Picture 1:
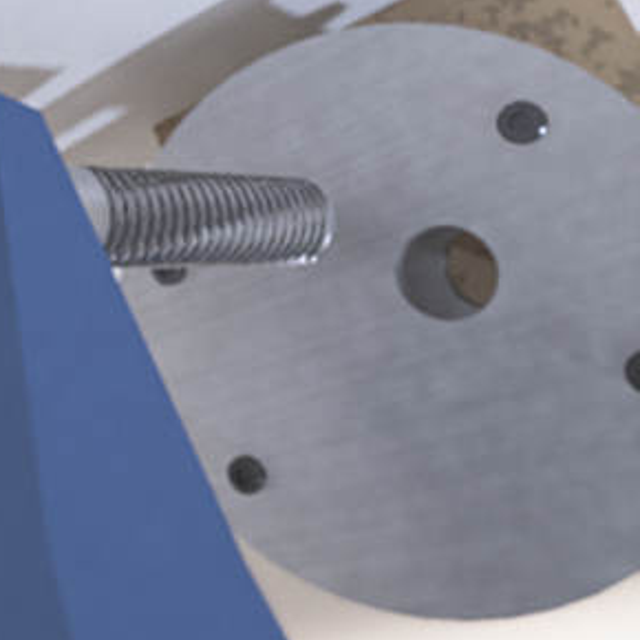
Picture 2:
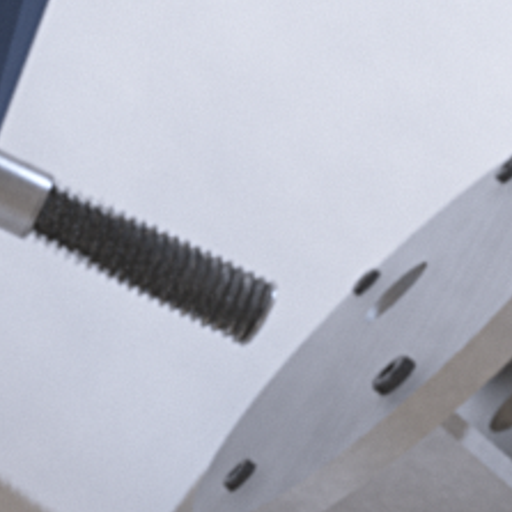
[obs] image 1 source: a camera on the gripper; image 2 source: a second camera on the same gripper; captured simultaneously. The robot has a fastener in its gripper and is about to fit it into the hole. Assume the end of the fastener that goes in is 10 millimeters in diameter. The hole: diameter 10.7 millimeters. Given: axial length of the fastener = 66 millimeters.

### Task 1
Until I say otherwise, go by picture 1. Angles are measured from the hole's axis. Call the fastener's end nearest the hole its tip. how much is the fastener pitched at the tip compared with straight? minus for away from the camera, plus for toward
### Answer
+16°

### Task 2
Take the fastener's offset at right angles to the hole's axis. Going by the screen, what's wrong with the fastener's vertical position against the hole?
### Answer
It's high

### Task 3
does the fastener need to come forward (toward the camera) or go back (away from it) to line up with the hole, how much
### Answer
forward, 12 mm

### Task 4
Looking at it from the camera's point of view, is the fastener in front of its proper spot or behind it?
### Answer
behind

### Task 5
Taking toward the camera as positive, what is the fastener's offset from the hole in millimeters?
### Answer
-12 mm
